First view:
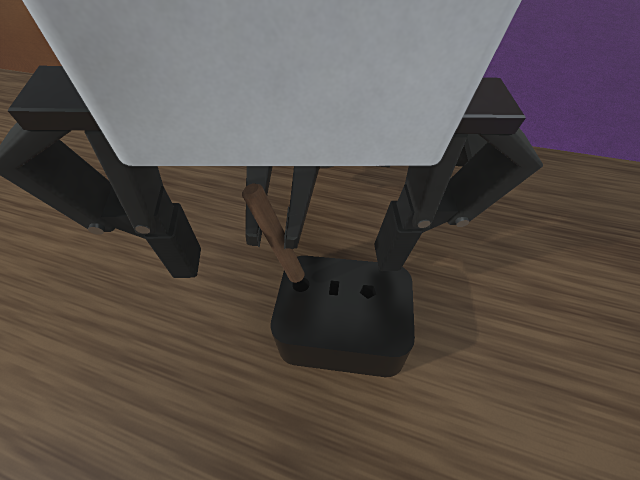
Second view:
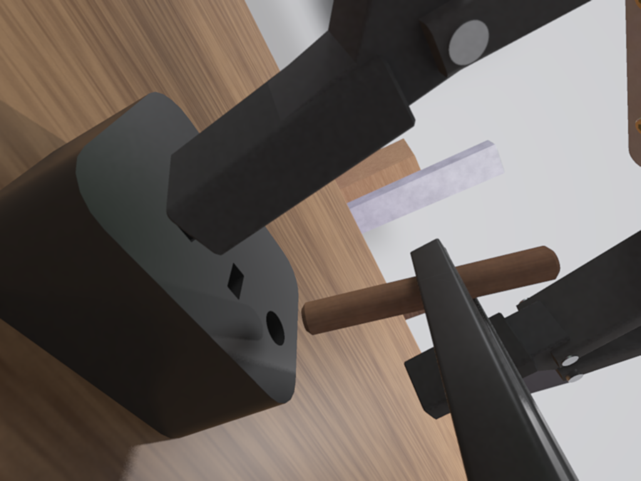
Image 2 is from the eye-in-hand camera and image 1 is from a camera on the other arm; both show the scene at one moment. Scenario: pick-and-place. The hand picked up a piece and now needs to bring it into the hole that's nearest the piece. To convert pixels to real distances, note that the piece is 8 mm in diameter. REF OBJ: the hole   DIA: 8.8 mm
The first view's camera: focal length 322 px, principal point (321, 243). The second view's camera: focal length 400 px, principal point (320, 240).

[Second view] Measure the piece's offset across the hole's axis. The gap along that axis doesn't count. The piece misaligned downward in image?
Yes

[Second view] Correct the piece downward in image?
No

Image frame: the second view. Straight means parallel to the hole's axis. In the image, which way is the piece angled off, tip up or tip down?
Tip up

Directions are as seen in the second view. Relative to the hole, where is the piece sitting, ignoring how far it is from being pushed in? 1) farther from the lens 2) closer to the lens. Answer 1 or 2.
1

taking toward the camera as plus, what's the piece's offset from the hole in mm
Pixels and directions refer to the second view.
-1.0 mm

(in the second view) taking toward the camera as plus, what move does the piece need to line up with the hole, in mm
+1.0 mm

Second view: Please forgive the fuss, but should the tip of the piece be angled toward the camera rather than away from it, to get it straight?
No
